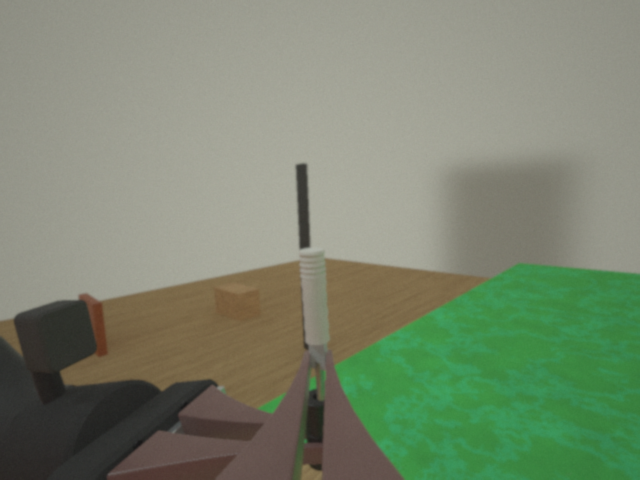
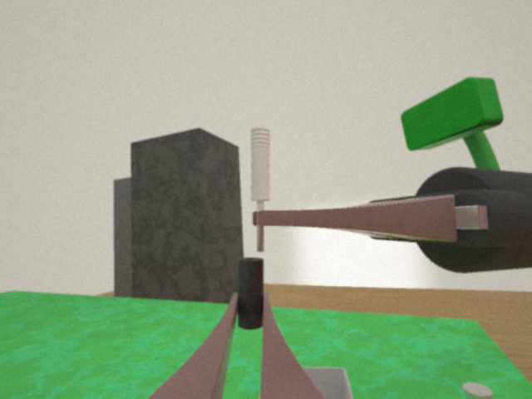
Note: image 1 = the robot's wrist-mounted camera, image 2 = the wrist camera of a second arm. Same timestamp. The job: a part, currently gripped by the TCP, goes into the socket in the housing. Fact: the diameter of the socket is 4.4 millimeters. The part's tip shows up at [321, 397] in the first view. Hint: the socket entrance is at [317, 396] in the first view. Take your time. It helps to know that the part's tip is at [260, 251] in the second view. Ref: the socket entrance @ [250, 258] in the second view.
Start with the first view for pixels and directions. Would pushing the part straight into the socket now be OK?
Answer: Not yet. Move the part 1.7 mm to the left and 5.9 mm further from the camera. Then guide it straight in.

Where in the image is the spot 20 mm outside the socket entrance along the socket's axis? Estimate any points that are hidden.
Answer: [314, 355]

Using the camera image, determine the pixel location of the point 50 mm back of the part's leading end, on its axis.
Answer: [314, 287]

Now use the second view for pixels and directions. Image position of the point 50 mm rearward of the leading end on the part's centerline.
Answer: [260, 157]

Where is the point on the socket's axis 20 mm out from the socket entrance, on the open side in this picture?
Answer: [251, 219]

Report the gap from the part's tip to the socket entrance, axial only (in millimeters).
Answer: 3.1 mm

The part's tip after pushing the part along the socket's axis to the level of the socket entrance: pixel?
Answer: [260, 257]

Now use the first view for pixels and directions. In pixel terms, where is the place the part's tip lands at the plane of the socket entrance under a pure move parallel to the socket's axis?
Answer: [321, 404]

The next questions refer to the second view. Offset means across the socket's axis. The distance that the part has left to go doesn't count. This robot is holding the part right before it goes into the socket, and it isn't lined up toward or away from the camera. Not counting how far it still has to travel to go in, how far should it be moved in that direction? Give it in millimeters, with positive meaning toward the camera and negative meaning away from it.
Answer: +3.8 mm

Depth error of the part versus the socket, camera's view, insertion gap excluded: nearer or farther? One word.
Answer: farther
